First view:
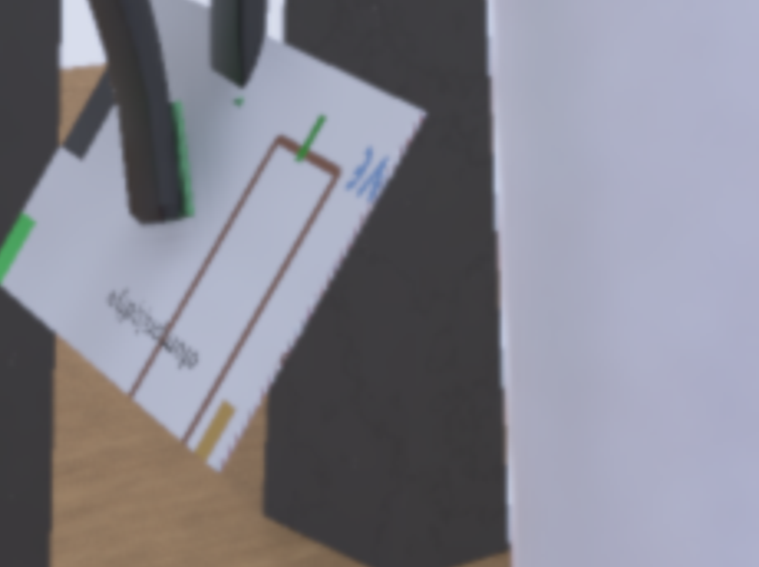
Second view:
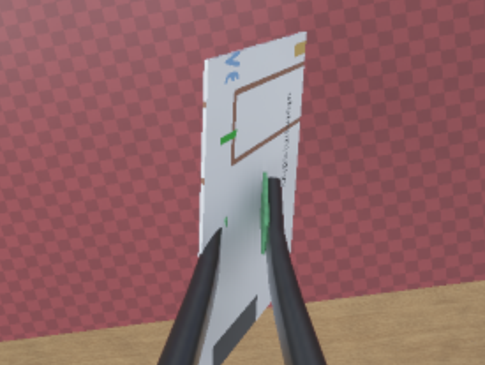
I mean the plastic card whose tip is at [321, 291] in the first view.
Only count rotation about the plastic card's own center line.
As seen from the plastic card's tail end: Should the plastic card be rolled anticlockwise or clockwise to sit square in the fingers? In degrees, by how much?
Clockwise, 30°
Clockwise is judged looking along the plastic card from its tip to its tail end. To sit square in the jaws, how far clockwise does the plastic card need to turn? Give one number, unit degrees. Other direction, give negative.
-30
